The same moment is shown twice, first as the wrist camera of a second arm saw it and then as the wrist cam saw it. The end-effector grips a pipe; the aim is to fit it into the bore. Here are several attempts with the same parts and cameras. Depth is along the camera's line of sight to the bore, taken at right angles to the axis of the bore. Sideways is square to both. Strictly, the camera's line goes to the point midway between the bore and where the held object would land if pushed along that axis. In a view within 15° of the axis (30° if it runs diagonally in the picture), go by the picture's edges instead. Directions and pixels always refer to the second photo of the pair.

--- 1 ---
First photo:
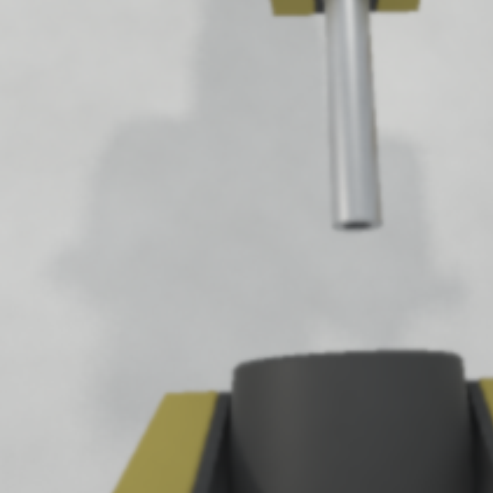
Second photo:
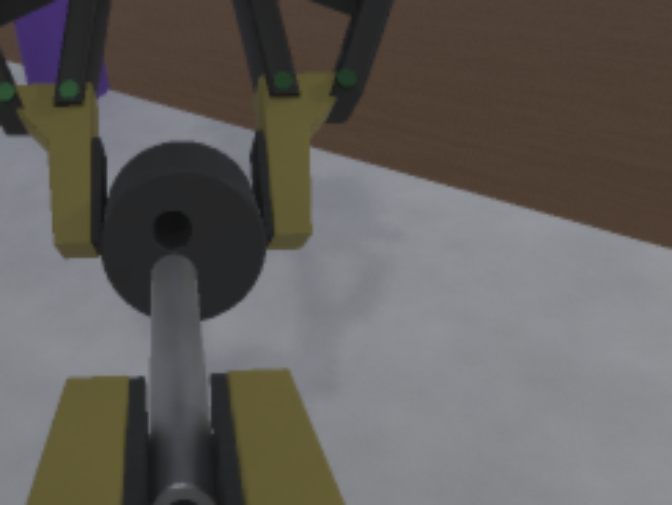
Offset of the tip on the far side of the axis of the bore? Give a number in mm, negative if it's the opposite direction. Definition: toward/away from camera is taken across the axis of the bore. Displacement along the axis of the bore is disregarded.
0

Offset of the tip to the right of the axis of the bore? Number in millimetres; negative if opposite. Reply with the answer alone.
0
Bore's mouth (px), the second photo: (172, 230)

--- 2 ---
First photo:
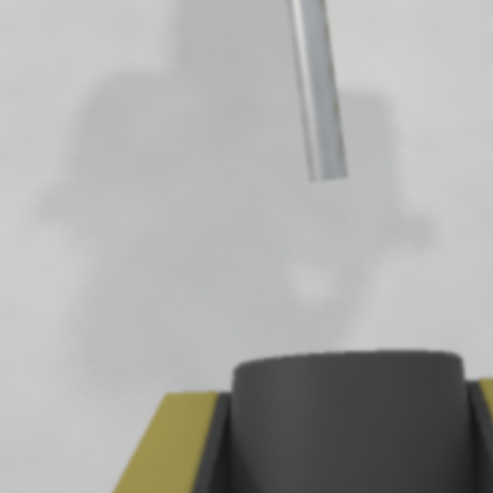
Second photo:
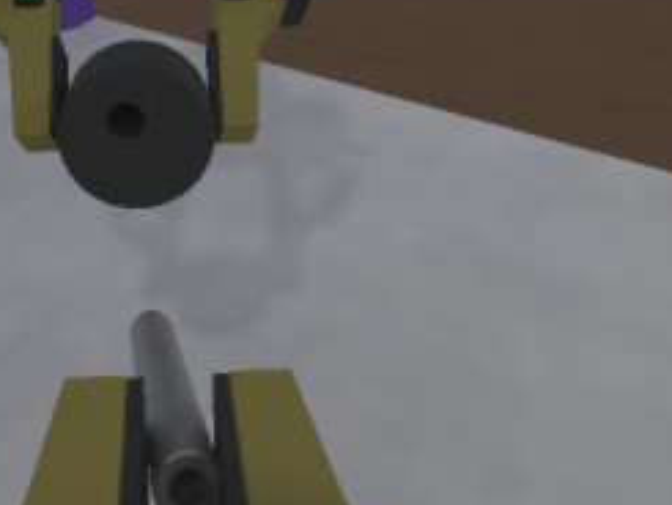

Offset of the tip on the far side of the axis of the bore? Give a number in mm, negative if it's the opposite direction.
28

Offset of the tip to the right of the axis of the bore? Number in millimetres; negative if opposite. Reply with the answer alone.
8
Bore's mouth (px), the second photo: (125, 121)

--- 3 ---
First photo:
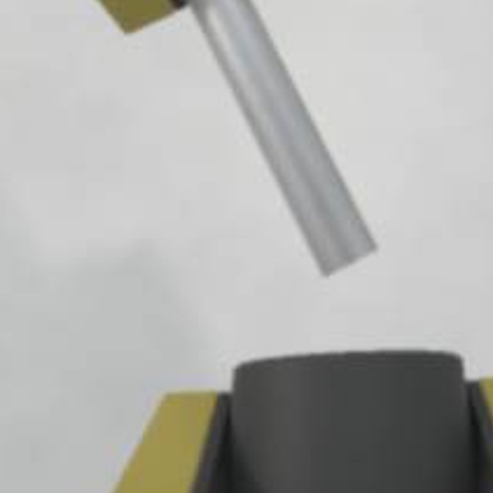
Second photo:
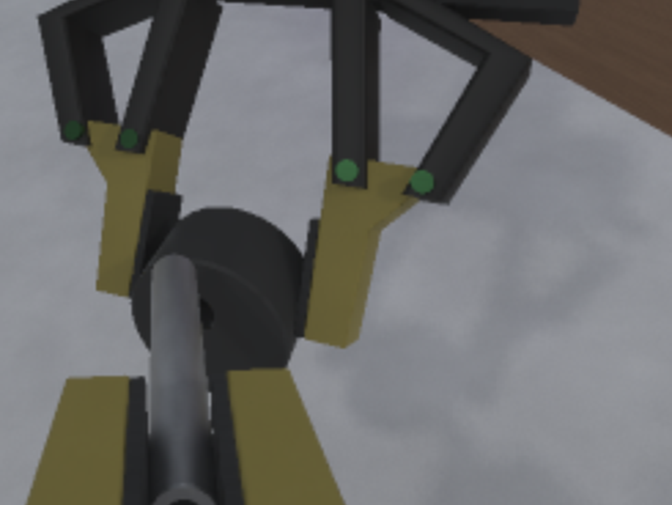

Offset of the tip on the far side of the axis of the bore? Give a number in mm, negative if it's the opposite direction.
-17
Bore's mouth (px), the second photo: (194, 312)

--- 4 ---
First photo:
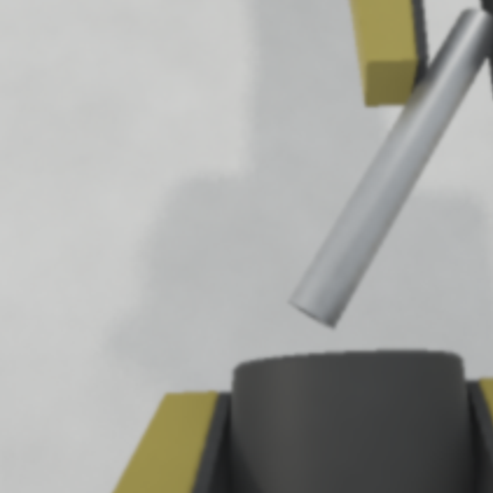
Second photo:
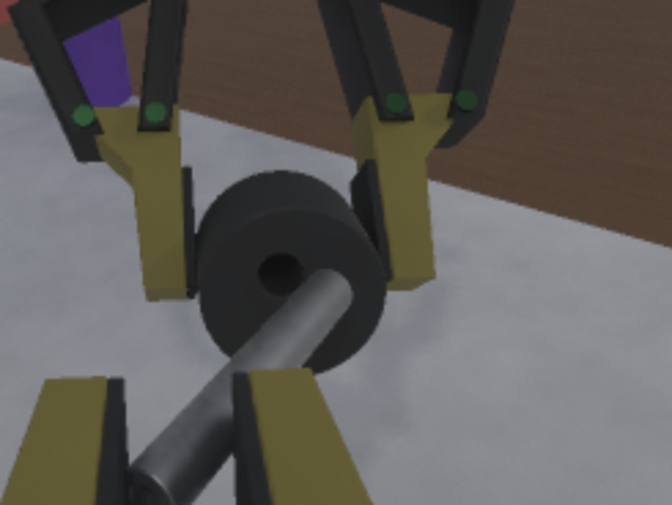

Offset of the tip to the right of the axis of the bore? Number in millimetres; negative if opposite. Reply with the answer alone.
8
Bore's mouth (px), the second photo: (280, 275)

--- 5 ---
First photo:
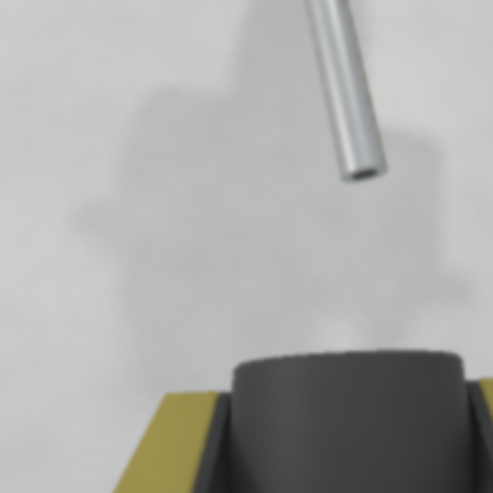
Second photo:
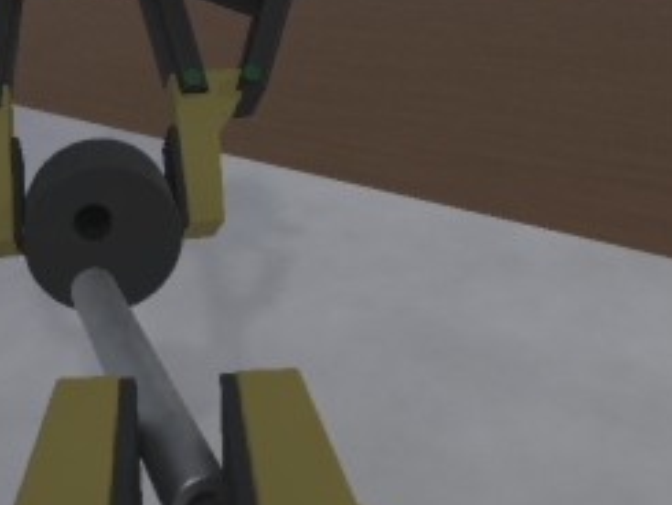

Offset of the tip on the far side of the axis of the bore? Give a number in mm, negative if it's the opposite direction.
1

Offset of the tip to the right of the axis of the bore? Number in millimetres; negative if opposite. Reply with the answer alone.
-2
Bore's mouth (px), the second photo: (93, 223)
